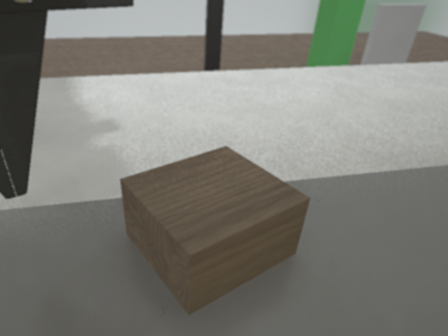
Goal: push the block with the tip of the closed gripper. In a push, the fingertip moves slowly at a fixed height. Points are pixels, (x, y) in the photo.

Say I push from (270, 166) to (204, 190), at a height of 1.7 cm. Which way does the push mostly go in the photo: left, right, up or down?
left

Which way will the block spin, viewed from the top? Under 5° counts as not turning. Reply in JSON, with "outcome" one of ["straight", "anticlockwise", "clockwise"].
{"outcome": "anticlockwise"}
